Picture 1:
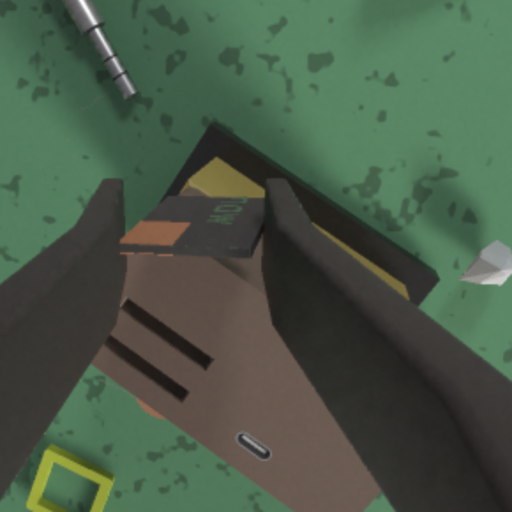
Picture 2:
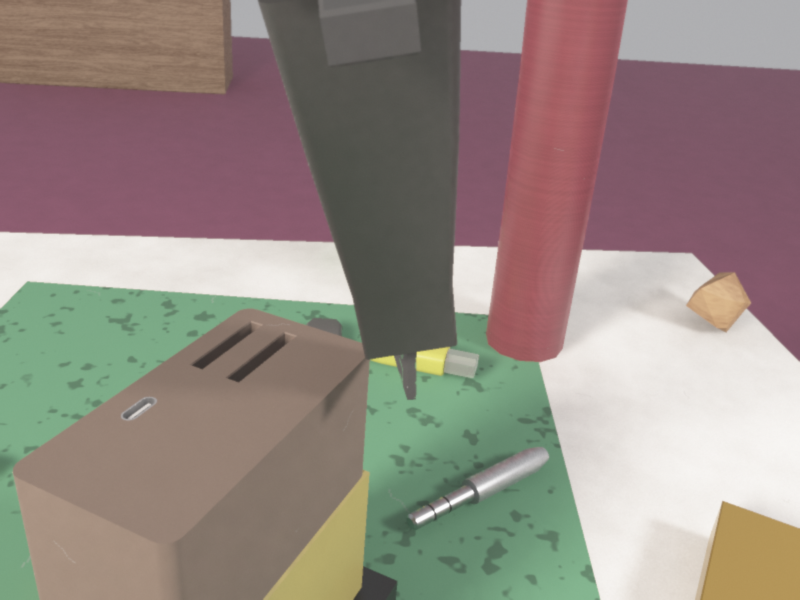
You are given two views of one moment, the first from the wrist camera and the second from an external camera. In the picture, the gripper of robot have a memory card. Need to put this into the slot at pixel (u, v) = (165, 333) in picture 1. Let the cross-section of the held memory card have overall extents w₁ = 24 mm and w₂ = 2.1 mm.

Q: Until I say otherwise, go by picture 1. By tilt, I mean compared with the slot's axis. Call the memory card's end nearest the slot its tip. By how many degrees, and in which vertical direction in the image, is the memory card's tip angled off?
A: 4° up
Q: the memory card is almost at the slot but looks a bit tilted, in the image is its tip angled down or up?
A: its tip is angled up.
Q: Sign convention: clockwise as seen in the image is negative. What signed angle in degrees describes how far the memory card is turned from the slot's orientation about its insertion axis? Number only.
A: 35
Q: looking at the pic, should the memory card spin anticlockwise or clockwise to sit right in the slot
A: clockwise
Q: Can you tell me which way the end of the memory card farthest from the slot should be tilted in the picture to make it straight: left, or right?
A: Right
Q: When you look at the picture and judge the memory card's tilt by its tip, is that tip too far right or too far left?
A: The tip is too far right.
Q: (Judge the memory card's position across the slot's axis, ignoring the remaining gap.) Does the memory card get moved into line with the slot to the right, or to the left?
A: left
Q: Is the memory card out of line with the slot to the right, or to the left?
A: right
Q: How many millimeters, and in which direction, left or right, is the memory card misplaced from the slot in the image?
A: 13.9 mm, right
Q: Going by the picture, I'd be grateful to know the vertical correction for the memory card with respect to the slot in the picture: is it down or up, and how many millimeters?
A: Down, 33.9 mm
